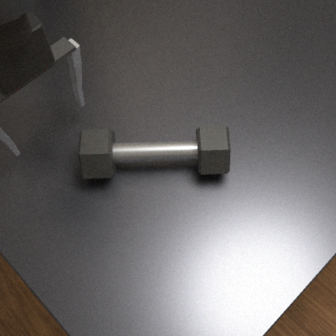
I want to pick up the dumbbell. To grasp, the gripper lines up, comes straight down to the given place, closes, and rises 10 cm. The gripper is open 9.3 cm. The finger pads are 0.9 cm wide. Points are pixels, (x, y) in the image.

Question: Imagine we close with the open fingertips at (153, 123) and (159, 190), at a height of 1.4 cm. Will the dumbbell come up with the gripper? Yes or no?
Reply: Yes
